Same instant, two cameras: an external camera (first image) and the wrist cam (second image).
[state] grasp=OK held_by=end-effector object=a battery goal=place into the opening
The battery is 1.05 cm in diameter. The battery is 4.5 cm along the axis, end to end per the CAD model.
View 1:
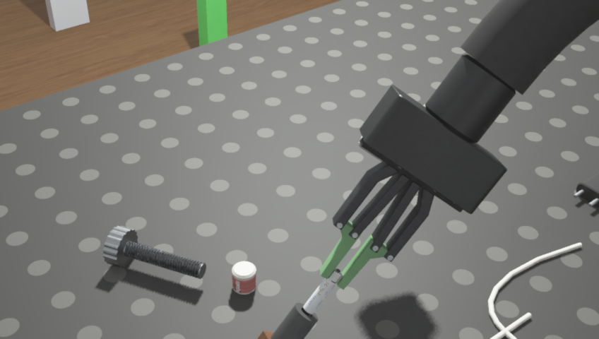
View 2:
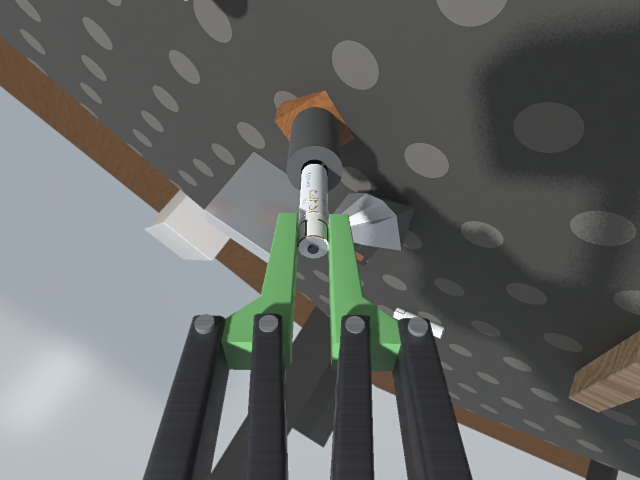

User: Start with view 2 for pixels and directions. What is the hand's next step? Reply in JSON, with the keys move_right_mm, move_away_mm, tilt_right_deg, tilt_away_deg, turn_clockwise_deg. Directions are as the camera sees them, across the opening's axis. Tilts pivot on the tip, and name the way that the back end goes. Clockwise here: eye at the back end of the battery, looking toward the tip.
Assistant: {"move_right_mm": 0.1, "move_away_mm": 0.0, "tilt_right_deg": 0, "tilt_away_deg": 0, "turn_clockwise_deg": 0}
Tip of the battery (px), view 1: (308, 310)
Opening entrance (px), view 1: (306, 312)
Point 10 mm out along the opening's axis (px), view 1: (313, 303)
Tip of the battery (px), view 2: (314, 174)
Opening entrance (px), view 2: (314, 171)
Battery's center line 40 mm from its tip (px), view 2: (313, 239)
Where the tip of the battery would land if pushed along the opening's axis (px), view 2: (314, 171)
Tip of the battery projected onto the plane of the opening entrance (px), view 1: (306, 312)
